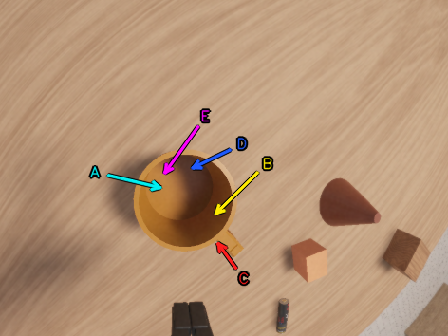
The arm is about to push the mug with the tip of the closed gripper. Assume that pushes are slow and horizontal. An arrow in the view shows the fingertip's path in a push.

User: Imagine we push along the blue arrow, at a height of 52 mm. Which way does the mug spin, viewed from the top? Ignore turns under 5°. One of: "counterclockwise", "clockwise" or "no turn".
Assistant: counterclockwise
